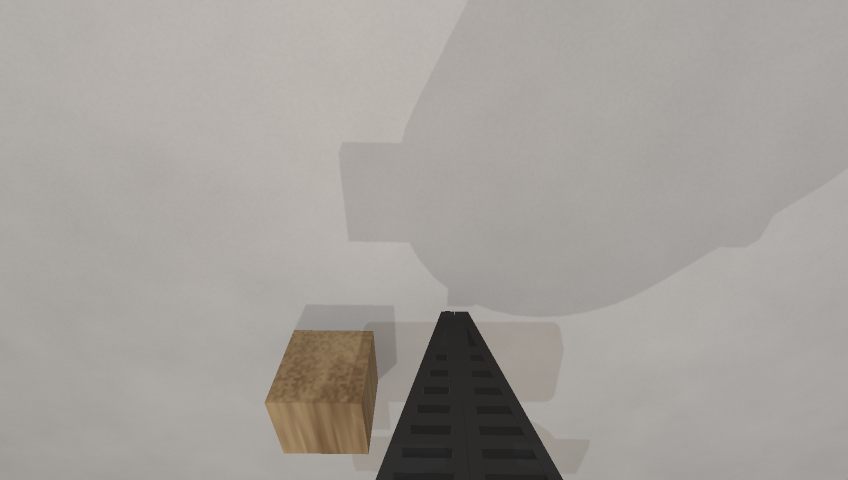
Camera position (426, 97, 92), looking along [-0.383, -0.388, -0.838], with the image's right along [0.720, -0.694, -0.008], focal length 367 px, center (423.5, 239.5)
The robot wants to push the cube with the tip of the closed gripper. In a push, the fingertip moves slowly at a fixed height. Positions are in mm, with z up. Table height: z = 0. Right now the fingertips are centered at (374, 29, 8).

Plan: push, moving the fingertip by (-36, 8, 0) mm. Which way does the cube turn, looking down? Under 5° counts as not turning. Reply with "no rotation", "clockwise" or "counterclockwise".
counterclockwise
